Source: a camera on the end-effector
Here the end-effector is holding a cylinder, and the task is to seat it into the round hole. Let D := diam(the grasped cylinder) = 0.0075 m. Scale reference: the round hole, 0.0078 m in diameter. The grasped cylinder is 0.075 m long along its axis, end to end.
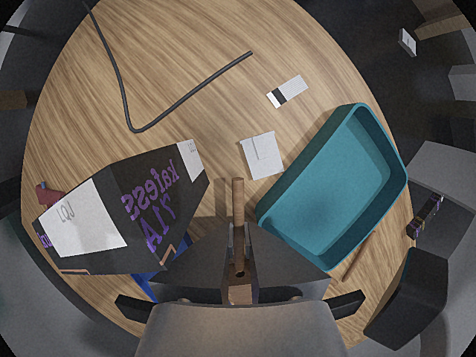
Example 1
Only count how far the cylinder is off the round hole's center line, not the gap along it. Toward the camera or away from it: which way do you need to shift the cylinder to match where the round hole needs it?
Toward
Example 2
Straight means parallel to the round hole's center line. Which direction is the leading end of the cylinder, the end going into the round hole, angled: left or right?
left
